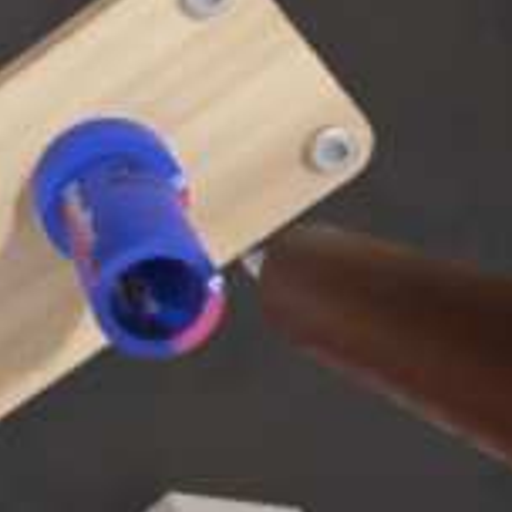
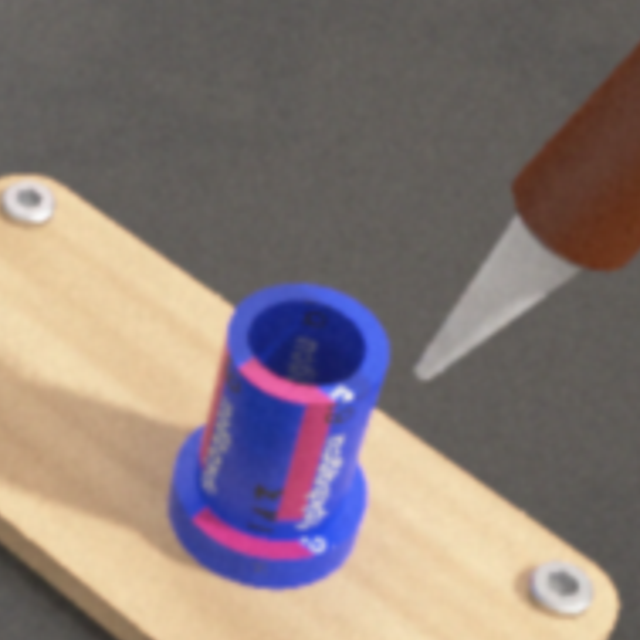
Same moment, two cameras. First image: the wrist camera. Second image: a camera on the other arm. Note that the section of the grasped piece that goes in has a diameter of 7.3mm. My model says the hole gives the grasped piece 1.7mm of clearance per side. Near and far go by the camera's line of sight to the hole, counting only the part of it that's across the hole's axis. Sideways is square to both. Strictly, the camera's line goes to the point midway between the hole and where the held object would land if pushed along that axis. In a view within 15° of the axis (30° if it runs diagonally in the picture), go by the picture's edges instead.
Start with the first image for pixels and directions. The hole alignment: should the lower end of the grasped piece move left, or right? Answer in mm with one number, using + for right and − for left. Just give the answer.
-10.5
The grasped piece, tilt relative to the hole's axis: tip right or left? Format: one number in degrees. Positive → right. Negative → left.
-11
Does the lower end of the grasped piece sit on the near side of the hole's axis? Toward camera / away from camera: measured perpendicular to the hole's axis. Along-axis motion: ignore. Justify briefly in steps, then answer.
The first image: tip at [248, 258], hole at [157, 299]
The second image: tip at [422, 373], hole at [306, 342]
Let g be the gap along the axis, d the offset away from the first image's camera, and s the offset to the right in the first image
s ≈ 10.5 mm
In the first image it looks -0.5 mm out along the axis: 0.58 g + 0.81 d - 0.04 s = -0.5
In the second image it looks -0.2 mm out along the axis: 0.68 g - 0.56 d - 0.48 s = -0.2
Solving: g = 4.4 mm, d = -3.3 mm
=> Yes
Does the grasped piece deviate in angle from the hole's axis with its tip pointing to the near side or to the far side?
Far side
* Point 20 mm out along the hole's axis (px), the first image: [212, 418]
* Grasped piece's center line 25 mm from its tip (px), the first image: [338, 296]
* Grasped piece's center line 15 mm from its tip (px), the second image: [528, 263]
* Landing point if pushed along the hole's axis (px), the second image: [411, 405]
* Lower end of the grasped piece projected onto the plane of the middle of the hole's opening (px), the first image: [234, 235]
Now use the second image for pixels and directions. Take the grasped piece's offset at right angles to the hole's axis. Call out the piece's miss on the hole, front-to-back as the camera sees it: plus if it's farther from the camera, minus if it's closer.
-4.1 mm
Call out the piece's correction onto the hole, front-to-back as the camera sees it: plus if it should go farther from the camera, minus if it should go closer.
+4.1 mm
